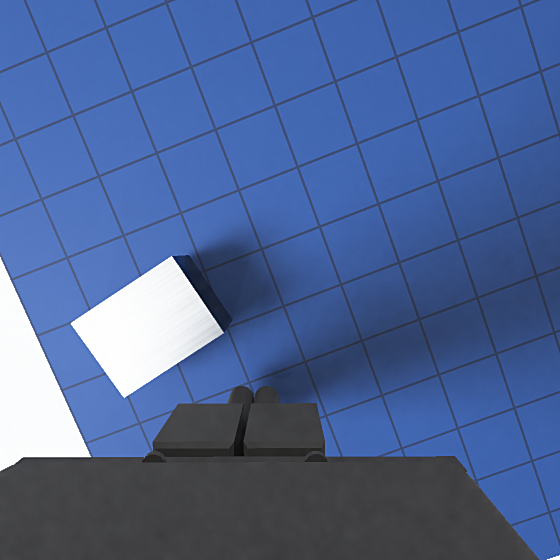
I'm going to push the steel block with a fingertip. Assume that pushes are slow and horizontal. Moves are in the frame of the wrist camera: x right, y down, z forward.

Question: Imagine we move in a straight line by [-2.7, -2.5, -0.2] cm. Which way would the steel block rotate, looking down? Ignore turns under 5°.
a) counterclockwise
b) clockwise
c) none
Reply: c

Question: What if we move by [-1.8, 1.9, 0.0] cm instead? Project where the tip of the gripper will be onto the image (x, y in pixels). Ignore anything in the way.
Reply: [204, 460]
